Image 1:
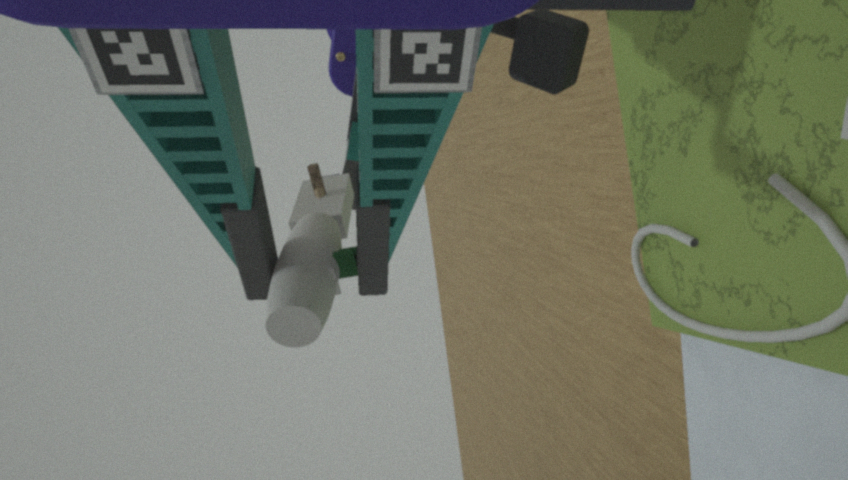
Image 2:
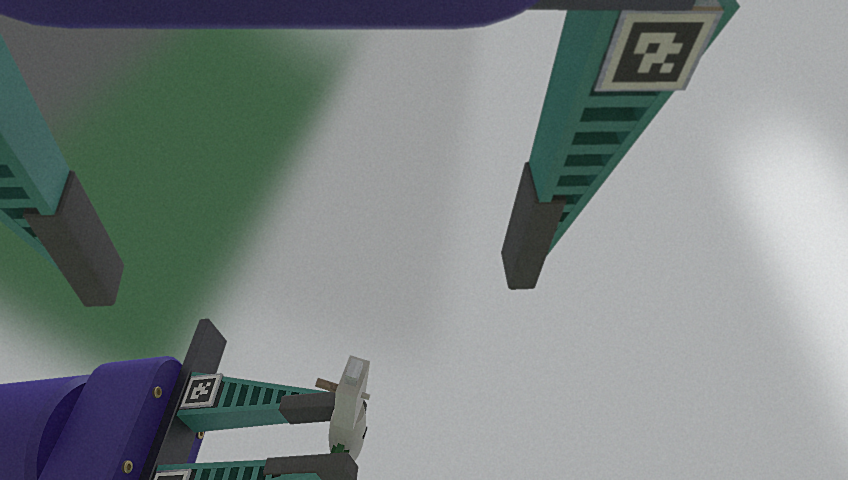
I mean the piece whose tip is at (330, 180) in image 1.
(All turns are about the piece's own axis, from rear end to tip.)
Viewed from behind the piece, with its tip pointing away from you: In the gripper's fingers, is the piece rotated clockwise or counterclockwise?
counterclockwise
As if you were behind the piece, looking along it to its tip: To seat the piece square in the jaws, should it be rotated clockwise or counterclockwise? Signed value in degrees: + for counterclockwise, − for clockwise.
-11
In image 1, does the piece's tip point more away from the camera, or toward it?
away
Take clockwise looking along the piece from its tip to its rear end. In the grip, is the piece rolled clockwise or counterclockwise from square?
clockwise
